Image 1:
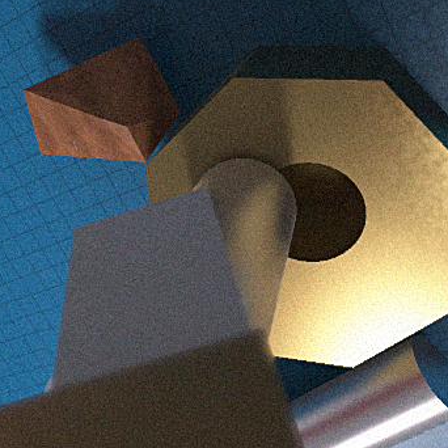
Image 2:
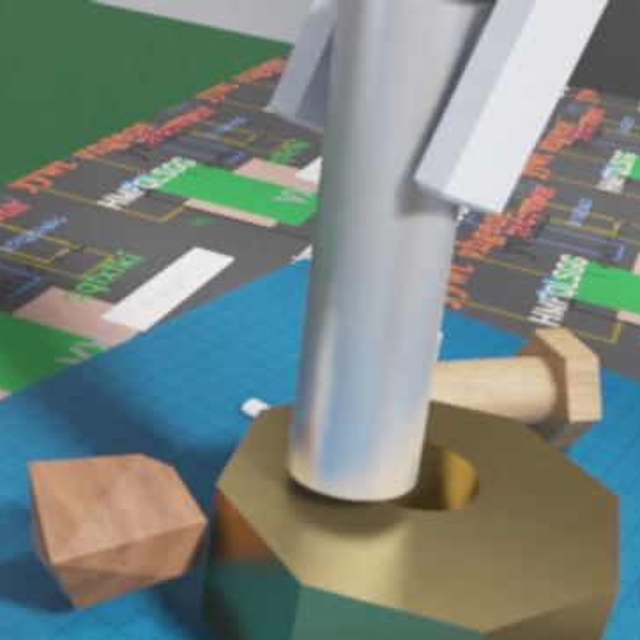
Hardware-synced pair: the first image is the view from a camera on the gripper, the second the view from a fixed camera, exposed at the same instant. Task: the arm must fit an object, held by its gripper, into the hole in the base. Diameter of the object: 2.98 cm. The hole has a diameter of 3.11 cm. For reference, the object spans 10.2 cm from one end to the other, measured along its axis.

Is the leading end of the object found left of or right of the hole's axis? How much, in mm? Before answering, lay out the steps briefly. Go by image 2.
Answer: Tip at [351, 469], hole at [414, 472]
Gap along the axis ≈ 3.8 mm
Pushed straight in, it lands at [349, 483]
Its miss has a component of 62.4 px left
Scale that way ≈ 4.29 px/mm
Offset = 62.4 / 4.29 = 14.5 mm
Final answer: 14.5 mm left
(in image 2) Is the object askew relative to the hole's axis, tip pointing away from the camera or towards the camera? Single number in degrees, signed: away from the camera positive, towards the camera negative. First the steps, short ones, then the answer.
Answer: If it were straight, the object would be seen about 58° from end-on
It's seen about 65° from end-on
Its back end leans 65 - 58 = 7° away from the camera, so its tip points towards the camera
Final answer: -7
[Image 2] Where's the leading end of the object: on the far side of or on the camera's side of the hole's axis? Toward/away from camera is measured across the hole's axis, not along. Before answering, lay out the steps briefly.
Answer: Image 2: tip at [351, 469], hole at [414, 472]
Image 1: tip at [243, 209], hole at [308, 214]
Let g be the gap along the axis, d the offset away from image 2's camera, and s the offset to the right in image 2
s ≈ -14.5 mm
In image 2 it looks -2.5 mm out along the axis: 0.85 g + 0.53 d + 0.02 s = -2.5
In image 1 it looks 2.7 mm out along the axis: 0.45 g - 0.76 d + 0.48 s = 2.7
Solving: g = 3.9 mm, d = -10.4 mm
Final answer: Camera's side
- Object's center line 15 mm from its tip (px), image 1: [234, 227]
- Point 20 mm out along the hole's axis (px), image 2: [431, 400]
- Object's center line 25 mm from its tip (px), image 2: [365, 368]
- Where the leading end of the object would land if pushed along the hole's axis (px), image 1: [245, 203]
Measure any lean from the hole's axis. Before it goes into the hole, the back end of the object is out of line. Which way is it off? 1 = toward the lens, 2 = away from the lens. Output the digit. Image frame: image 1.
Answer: 1
